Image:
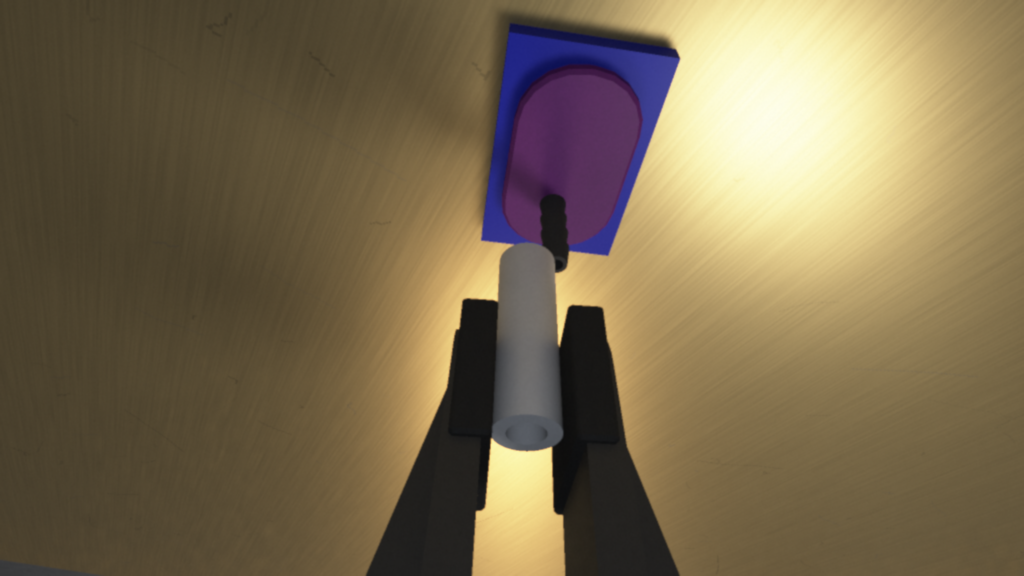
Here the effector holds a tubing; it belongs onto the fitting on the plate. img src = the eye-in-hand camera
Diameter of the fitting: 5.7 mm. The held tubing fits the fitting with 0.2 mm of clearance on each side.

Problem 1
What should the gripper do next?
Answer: Move the tubing 5.5 mm right and 1.0 mm to the far side. Then slide it straight on.
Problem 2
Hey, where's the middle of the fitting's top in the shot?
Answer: (555, 264)
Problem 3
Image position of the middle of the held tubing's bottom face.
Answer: (526, 262)
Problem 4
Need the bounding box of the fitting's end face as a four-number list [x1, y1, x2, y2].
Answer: [544, 256, 567, 273]
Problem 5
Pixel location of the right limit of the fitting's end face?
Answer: (567, 264)
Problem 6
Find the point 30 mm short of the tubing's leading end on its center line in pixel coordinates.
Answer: (526, 397)
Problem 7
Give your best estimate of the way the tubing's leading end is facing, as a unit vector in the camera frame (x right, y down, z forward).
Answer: [0.02, -0.71, 0.70]
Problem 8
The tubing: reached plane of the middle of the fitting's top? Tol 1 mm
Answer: Yes
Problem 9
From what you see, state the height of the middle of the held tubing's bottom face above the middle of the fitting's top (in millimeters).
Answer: 0.2 mm
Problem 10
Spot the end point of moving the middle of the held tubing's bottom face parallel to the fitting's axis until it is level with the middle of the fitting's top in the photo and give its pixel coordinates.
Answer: (526, 261)
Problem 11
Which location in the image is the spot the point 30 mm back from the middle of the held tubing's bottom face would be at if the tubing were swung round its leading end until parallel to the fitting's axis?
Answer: (526, 398)
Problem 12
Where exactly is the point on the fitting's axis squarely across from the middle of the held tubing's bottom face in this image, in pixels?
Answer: (555, 265)
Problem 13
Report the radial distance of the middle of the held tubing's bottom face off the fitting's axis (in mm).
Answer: 5.6 mm
